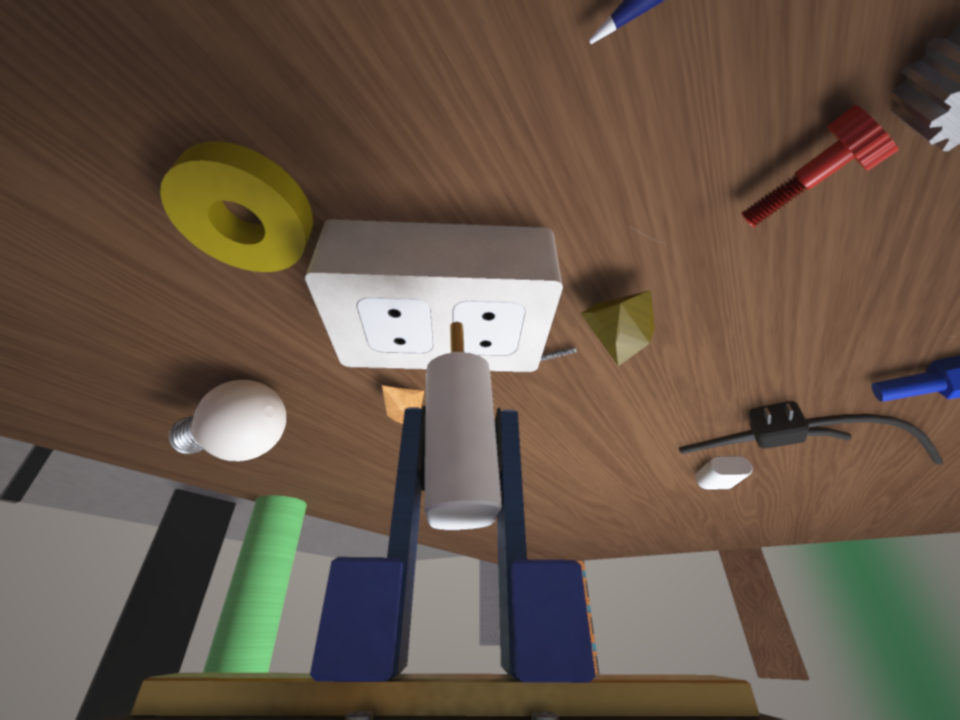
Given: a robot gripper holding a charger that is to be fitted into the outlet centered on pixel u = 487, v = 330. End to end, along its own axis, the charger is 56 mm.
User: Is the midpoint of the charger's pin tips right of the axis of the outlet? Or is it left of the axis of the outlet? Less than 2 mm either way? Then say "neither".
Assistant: Left
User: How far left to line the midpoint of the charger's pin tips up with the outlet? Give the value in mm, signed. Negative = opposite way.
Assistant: -11.6
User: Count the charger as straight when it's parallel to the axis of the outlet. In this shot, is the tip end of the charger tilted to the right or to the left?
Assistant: It's tilted to the left.
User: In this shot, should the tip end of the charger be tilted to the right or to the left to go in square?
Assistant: It should be tilted to the right.
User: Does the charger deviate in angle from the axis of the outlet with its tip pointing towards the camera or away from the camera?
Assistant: Towards
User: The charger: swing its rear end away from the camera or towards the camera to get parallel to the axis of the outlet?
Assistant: Towards
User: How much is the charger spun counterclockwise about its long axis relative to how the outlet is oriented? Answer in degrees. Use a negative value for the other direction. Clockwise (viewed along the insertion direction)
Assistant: 0
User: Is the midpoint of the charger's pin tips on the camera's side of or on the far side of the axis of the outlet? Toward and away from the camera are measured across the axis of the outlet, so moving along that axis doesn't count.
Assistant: Camera's side
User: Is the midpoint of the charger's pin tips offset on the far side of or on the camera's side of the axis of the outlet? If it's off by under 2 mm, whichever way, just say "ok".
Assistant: Camera's side
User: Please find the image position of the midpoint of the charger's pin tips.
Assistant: [456, 341]
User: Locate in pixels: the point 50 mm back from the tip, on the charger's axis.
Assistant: [461, 493]
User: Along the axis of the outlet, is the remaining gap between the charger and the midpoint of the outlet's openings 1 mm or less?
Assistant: No
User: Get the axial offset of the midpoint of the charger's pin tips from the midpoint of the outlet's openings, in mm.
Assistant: 26.7 mm
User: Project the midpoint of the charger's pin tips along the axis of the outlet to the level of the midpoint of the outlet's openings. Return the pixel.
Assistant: [458, 284]
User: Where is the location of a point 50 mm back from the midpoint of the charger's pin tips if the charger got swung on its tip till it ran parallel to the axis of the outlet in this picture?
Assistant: [450, 491]
